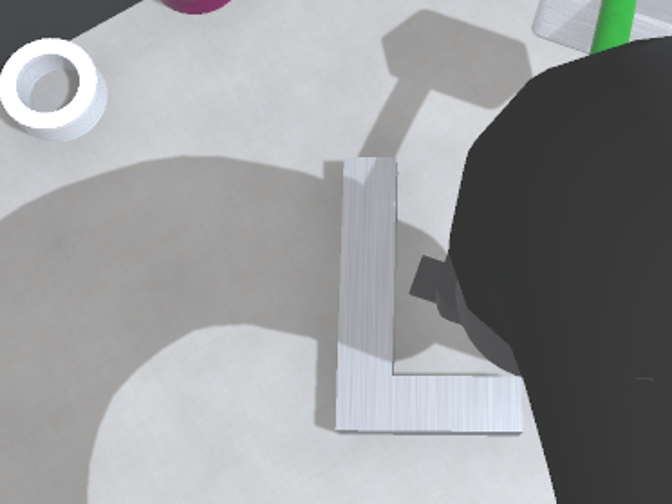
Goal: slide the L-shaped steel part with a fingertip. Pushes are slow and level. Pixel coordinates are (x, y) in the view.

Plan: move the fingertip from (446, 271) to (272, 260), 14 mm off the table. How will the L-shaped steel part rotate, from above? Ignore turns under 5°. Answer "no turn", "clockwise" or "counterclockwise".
counterclockwise
